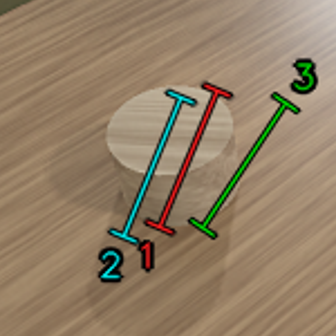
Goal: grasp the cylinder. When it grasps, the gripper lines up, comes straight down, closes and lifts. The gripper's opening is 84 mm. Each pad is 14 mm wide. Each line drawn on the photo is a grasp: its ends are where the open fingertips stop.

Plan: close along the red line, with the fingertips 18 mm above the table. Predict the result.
It's held firmly, and lifts cleanly.
